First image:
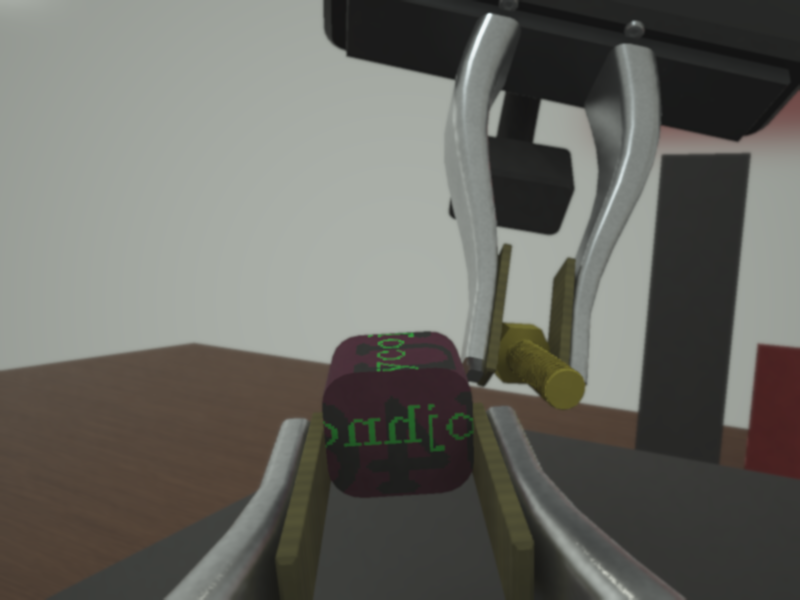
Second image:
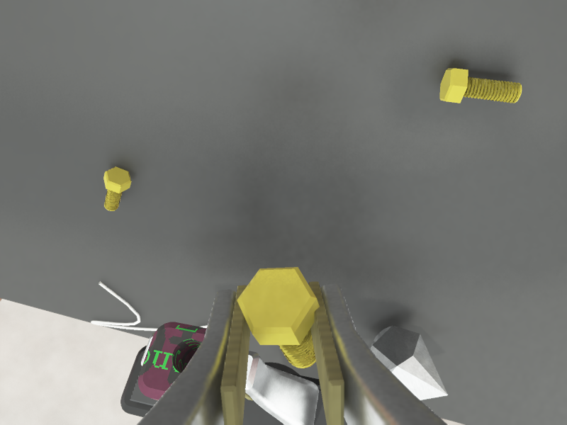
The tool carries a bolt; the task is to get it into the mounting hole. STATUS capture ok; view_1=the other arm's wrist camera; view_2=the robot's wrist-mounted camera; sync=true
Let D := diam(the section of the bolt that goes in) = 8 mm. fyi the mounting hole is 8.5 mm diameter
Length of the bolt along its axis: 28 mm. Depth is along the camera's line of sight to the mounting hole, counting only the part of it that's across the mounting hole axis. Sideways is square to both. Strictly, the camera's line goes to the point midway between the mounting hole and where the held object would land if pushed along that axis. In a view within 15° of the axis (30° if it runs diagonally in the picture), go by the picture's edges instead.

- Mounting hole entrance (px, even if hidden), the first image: (407, 391)

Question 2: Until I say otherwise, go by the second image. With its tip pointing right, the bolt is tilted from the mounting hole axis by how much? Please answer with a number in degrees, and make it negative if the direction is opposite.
6

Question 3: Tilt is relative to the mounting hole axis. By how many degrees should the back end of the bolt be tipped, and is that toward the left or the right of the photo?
6°, toward the right.
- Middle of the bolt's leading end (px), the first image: (565, 390)
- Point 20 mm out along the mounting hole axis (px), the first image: (403, 349)
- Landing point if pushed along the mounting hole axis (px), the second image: (304, 358)
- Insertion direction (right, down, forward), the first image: [0.03, 0.27, -0.96]

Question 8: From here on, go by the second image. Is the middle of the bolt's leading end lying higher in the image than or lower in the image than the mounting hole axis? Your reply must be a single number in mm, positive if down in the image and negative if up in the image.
1.1

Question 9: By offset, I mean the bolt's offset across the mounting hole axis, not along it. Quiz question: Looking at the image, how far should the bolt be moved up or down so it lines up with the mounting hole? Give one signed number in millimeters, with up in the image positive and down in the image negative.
+1.1 mm
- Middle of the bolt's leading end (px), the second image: (302, 351)
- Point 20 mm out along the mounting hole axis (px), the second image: (160, 335)

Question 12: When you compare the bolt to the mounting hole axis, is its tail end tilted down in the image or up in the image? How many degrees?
6° up

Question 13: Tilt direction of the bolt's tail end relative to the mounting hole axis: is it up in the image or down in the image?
Up
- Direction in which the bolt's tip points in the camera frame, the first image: [0.15, 0.18, -0.97]
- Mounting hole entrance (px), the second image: (188, 356)
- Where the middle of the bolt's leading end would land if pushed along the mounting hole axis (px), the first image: (579, 408)
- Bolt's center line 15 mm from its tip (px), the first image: (534, 366)

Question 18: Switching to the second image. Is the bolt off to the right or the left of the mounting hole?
It's off to the right.
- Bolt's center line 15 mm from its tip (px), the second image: (289, 326)

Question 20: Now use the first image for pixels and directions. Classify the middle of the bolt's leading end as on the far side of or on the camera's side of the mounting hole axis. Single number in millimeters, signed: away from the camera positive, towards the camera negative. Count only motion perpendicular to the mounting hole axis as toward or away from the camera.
14.4

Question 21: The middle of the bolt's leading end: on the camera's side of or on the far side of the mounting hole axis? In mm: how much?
14.4 mm to the far side

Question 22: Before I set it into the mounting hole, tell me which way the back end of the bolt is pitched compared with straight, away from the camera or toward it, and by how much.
Away from the camera by 2°

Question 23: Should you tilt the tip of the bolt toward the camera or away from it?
away
